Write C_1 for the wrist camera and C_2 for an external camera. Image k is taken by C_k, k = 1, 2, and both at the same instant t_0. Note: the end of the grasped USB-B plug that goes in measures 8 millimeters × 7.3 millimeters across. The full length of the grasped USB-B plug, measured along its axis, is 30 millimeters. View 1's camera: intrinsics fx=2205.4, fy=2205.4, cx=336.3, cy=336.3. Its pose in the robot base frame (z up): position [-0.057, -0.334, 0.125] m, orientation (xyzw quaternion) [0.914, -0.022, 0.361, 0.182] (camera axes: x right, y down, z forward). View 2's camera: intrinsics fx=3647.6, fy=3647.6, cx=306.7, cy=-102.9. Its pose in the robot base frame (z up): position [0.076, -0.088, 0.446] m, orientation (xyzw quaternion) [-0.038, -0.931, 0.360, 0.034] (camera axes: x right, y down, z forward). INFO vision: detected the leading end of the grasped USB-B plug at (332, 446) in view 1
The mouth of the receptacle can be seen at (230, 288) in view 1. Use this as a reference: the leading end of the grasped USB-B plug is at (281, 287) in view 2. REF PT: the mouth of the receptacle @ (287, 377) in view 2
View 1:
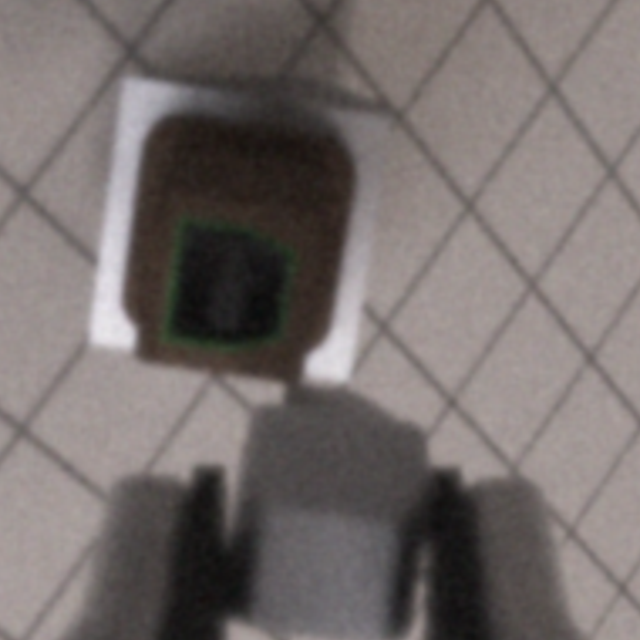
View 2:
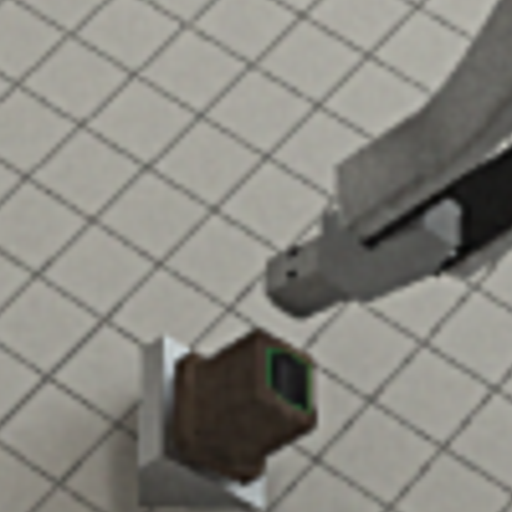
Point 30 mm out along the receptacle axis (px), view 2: (439, 286)
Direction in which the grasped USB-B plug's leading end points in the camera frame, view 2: [-0.72, 0.38, 0.58]
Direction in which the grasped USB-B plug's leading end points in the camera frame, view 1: [0.01, -0.18, 0.98]
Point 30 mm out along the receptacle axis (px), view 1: (207, 436)
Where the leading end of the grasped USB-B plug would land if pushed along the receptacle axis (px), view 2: (245, 309)
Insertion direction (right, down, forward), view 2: [-0.70, 0.49, 0.53]

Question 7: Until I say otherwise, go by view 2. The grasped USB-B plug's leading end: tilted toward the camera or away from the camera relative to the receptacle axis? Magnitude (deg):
Away, 3°

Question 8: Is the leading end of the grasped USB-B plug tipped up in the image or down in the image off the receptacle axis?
Up

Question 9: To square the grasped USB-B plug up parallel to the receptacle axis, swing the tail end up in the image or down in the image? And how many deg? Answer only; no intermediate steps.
Up, 6°
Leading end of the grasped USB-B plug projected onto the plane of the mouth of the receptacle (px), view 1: (332, 410)
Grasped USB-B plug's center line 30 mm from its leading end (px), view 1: (324, 575)

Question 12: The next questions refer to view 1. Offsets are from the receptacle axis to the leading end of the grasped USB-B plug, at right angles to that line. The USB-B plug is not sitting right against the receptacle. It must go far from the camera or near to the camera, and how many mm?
Near to the camera, by 8.3 mm.
